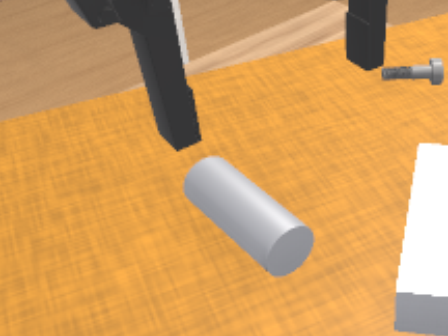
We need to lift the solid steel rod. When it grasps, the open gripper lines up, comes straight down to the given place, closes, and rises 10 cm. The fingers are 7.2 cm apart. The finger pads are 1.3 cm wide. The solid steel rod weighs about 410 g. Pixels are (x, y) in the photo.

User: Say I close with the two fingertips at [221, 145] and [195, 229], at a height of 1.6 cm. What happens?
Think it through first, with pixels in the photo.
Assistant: Way in: clear.
The fingers overlap it by 1.3 cm from their tips.
They meet a corner or a slope.
That's too steep for friction to hold.
Answer: It slips out as the fingers close.
